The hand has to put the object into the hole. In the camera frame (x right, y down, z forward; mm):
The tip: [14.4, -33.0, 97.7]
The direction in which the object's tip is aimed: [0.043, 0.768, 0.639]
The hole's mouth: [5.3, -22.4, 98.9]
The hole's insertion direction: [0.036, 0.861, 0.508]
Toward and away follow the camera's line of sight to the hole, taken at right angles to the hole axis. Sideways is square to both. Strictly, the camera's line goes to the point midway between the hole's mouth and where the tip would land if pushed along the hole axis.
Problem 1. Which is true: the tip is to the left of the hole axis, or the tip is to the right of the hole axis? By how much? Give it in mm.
right, 9.0 mm

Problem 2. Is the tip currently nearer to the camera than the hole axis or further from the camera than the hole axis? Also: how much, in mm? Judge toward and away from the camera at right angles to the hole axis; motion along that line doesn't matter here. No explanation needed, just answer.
further, 5.2 mm

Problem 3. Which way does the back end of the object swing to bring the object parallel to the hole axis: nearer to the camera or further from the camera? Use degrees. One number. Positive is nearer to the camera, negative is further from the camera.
-9

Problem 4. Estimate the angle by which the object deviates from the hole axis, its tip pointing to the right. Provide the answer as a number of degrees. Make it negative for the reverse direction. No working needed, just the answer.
0
